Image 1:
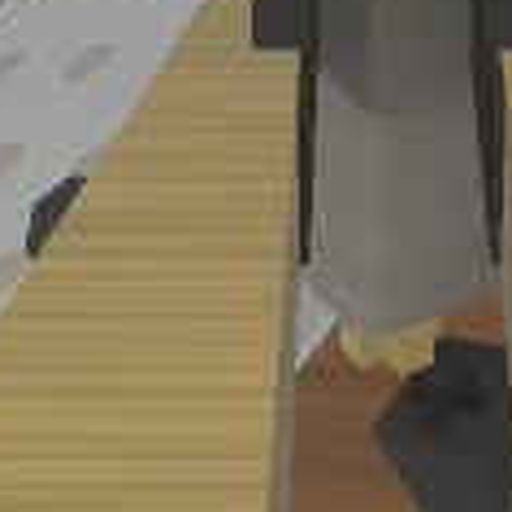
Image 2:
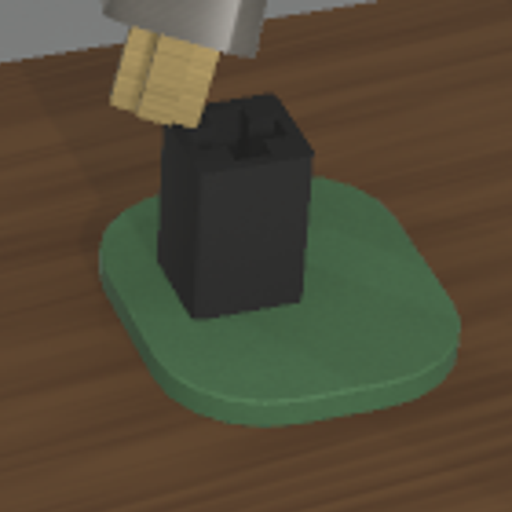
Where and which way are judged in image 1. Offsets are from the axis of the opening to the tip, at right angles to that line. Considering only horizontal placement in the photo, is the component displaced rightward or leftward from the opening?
It's displaced leftward.
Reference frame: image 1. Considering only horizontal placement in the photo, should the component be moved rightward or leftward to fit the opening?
It should be moved rightward.
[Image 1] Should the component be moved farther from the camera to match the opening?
No
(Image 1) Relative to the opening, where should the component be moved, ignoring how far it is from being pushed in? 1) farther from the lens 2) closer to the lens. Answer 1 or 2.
2
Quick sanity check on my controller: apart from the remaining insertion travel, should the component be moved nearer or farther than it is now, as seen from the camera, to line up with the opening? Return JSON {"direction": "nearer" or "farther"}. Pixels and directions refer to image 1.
{"direction": "nearer"}
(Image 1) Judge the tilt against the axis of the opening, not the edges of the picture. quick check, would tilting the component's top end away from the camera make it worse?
no
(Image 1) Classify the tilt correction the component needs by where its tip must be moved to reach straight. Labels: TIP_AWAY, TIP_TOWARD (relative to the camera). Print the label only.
TIP_TOWARD
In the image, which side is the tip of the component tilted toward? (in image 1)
Left
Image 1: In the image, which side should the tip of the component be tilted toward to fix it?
Right
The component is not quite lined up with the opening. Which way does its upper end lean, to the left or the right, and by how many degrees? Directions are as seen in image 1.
To the right, 25°
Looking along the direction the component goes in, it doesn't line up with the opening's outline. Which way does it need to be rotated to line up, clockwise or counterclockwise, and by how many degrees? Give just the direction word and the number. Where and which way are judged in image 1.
counterclockwise 21
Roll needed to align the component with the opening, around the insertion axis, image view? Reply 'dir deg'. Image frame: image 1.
ccw 21
